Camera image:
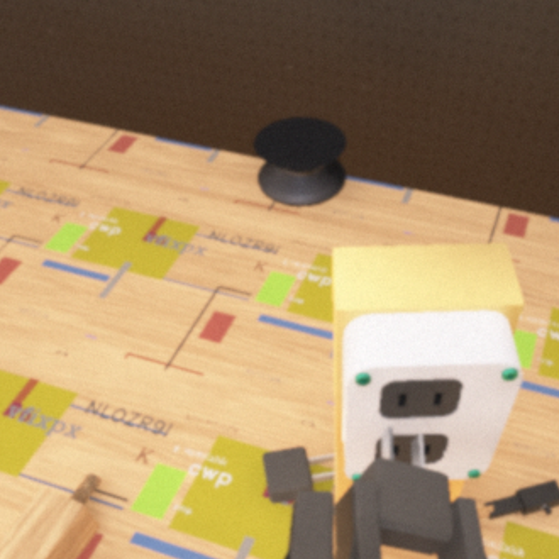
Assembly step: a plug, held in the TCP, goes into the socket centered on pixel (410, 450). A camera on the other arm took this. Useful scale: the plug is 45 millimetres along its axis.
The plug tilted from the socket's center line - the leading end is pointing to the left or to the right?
Right
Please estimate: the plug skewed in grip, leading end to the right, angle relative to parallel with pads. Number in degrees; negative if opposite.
4
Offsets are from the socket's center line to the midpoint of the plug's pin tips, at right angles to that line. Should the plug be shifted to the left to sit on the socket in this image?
No
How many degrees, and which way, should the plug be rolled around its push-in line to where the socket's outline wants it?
22° counterclockwise.
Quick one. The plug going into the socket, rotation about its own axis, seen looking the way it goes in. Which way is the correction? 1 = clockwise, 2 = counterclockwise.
2
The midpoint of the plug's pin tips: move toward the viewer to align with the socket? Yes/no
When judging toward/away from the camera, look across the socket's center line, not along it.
No
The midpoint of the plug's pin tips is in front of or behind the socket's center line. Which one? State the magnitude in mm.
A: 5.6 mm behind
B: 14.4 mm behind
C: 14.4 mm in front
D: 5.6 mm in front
C
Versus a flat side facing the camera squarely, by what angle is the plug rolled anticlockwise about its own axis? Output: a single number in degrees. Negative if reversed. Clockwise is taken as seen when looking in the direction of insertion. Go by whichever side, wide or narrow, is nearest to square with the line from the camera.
-28
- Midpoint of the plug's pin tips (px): (402, 433)
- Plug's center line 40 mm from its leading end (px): (406, 528)
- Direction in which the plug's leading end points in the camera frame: [0.03, -0.82, 0.57]
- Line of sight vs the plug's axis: 55°
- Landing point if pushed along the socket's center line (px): (401, 431)
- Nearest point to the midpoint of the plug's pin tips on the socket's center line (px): (411, 452)
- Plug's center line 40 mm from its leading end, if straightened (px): (413, 529)
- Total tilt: 4°
